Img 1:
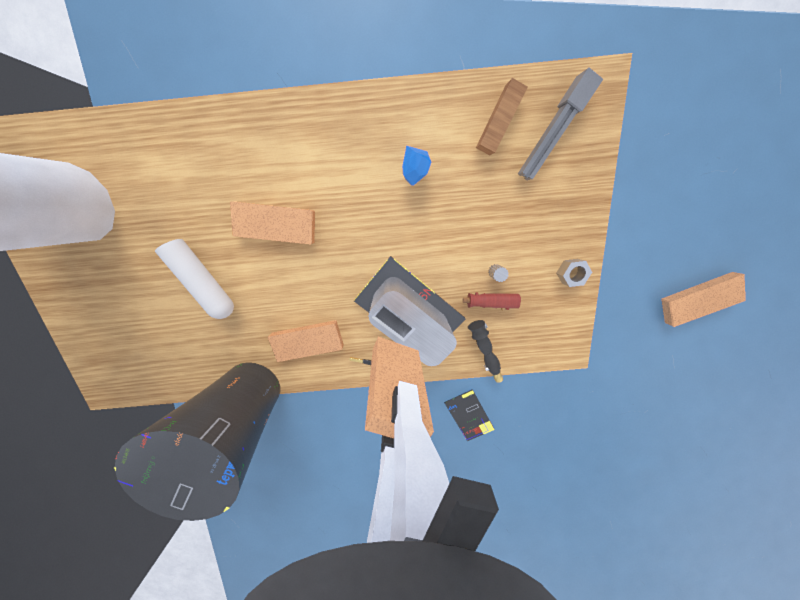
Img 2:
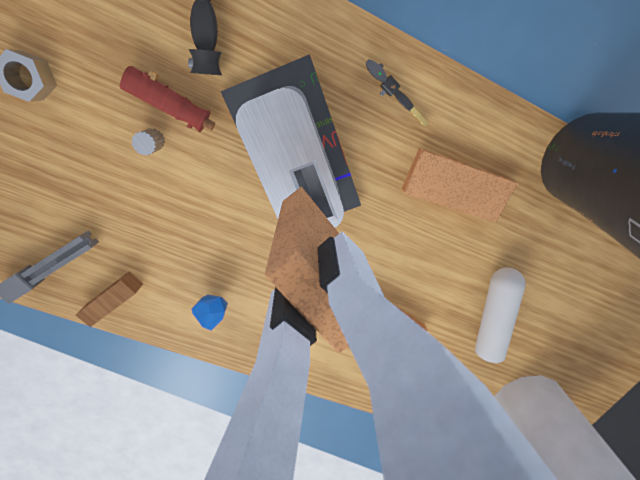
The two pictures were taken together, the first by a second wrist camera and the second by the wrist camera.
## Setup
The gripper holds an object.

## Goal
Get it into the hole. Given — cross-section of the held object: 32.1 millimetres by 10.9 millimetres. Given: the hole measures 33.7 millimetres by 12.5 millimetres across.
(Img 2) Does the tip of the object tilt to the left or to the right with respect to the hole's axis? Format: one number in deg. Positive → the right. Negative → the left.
-1
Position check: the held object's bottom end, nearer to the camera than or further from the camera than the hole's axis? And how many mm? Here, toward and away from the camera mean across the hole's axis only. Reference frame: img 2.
2.3 mm nearer
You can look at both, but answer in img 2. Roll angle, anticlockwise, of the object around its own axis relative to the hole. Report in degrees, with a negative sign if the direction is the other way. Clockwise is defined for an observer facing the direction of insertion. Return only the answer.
17
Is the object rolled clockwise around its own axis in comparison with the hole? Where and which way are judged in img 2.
No
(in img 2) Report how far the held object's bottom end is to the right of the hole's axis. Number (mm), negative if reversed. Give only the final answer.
-0.6
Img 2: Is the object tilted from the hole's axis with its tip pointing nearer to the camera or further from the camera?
Further
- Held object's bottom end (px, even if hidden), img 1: (395, 348)
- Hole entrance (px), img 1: (393, 323)
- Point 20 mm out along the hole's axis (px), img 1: (393, 332)
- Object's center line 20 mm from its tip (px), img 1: (396, 364)
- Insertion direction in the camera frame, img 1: [-0.01, -0.31, 0.95]
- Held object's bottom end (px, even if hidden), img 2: (313, 219)
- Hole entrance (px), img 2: (313, 195)
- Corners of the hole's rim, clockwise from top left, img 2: (293, 172), (313, 164), (333, 217), (314, 224)
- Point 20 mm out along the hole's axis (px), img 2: (314, 206)
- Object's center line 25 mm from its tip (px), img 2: (314, 238)
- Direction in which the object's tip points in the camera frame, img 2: [-0.04, -0.36, 0.93]
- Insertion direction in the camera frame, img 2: [-0.03, -0.41, 0.91]
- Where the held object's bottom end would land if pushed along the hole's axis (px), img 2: (312, 191)
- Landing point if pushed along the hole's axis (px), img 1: (395, 324)
